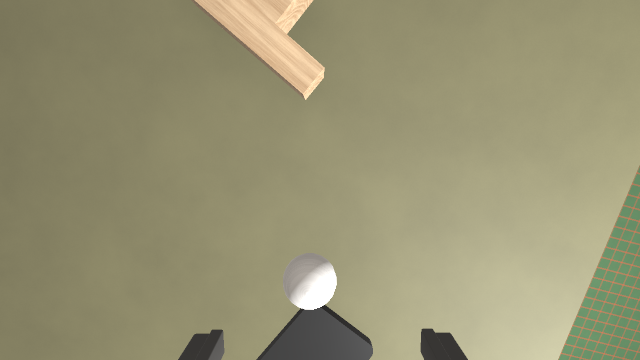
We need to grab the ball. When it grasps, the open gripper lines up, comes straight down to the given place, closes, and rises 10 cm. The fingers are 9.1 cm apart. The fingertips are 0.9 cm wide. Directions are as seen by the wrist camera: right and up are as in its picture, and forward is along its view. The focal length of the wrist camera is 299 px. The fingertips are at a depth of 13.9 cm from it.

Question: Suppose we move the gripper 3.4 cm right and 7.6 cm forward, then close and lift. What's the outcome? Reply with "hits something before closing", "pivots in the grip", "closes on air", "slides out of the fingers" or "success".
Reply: hits something before closing
